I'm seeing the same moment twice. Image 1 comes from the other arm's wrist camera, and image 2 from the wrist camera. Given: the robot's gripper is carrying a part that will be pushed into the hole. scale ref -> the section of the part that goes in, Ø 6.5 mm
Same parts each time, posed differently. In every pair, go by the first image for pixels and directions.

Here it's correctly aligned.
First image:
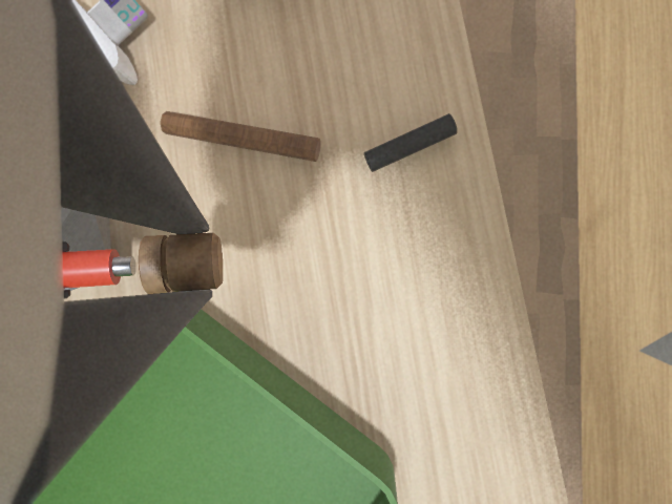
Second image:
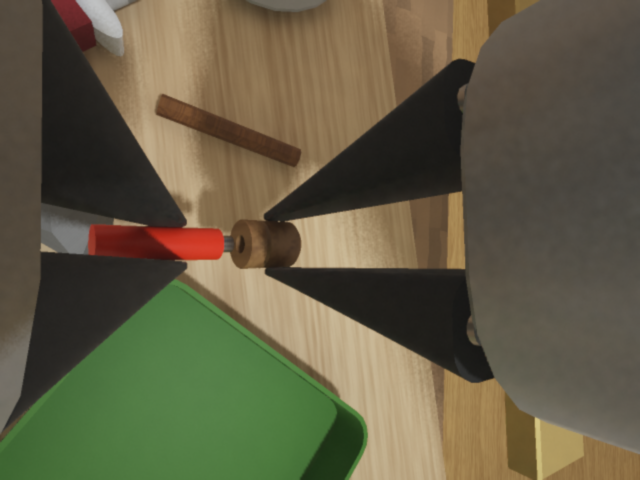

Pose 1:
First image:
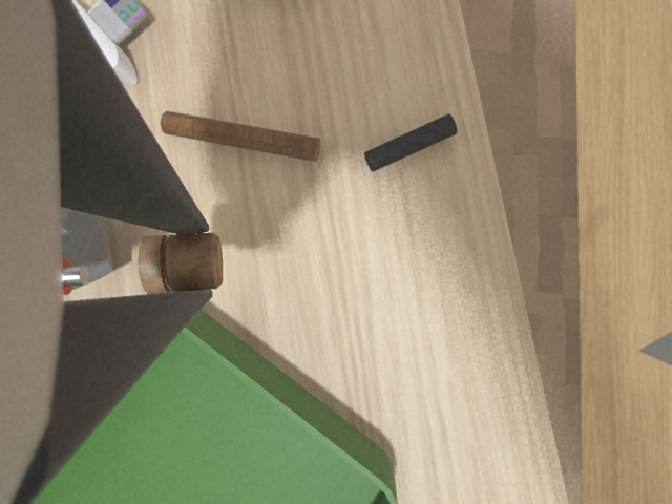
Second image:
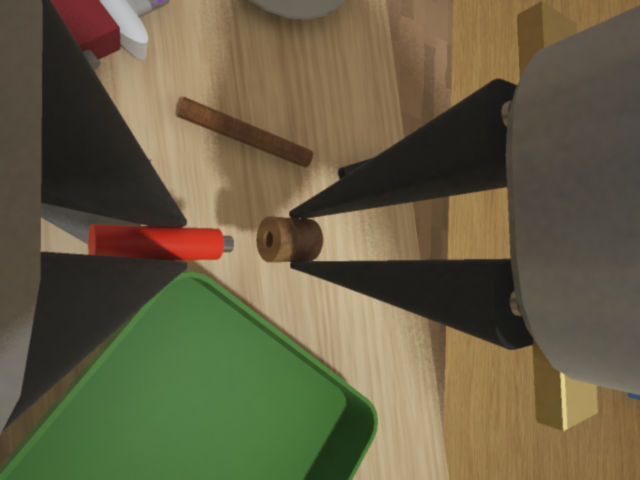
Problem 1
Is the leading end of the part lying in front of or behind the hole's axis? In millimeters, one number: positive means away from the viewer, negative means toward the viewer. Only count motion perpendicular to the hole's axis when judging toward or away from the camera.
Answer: -1.7

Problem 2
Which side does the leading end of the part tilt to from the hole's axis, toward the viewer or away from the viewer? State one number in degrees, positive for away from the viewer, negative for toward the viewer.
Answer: -1.5

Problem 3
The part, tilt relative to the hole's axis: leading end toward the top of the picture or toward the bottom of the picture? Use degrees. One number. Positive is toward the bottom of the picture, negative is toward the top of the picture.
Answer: -0.1

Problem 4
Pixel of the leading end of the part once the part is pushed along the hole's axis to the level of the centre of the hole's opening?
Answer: (145, 271)

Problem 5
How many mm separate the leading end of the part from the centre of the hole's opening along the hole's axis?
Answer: 18.5 mm

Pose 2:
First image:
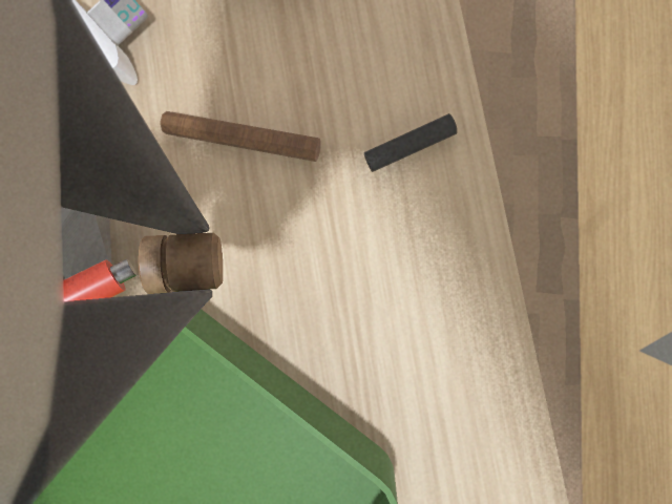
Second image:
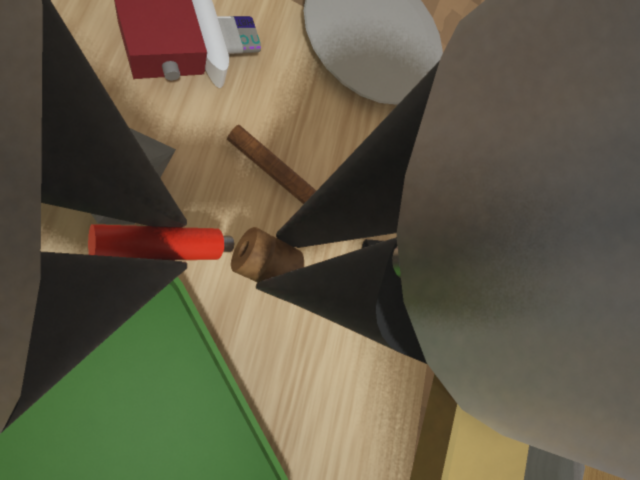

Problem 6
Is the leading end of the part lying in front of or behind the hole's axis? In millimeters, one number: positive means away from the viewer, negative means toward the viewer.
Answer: 1.4

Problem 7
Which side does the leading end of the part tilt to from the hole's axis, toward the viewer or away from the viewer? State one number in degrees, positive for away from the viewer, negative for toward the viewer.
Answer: 7.5

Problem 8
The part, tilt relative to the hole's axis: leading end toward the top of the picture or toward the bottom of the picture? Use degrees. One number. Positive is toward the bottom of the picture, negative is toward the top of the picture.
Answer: -24.9

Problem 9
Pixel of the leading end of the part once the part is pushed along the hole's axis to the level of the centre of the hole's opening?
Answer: (147, 266)

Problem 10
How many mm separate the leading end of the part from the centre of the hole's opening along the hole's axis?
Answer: 5.0 mm
